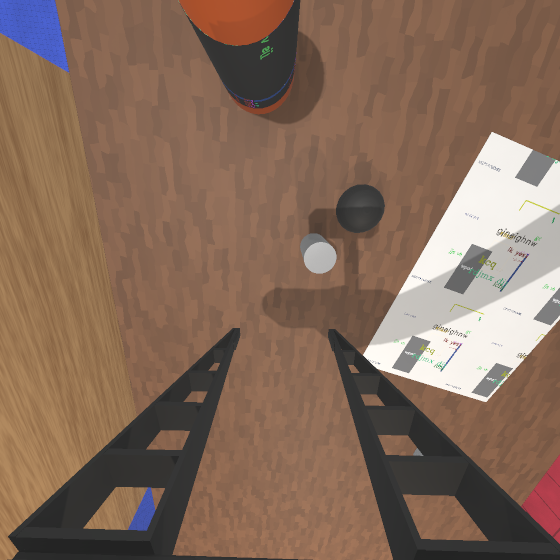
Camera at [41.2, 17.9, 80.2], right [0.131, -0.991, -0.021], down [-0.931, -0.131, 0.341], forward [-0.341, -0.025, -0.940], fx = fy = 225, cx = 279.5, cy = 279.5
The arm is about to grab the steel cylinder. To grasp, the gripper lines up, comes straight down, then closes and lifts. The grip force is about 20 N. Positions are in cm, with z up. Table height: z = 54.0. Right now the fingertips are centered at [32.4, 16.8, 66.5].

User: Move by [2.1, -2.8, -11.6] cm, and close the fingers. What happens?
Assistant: A finger catches its edge, and pushes it aside.
